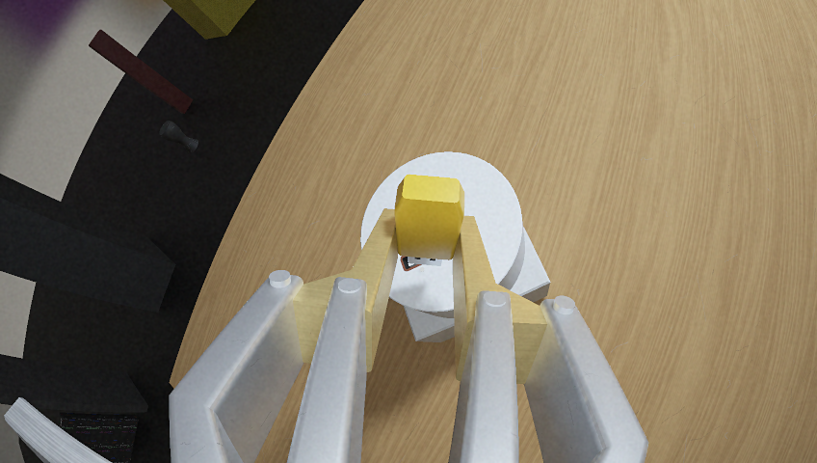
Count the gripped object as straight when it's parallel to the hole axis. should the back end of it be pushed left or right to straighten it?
left
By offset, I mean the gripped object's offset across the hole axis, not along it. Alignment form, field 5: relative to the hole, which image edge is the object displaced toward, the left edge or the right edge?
Right edge
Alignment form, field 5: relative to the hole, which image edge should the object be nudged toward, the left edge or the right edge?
Left edge
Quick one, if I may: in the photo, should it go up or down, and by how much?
Up, 4.2 mm
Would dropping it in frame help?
No
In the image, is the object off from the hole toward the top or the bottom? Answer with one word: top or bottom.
bottom
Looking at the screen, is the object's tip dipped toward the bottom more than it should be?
Yes
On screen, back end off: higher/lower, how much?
Higher, 9°
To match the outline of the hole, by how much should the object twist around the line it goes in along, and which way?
Anticlockwise, 24°.
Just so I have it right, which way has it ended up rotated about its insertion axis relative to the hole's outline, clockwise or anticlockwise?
Clockwise
